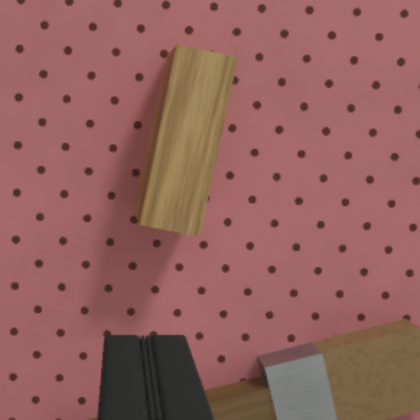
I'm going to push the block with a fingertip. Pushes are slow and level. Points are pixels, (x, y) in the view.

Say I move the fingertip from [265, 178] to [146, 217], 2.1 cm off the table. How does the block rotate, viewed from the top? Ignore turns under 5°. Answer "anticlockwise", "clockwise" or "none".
clockwise
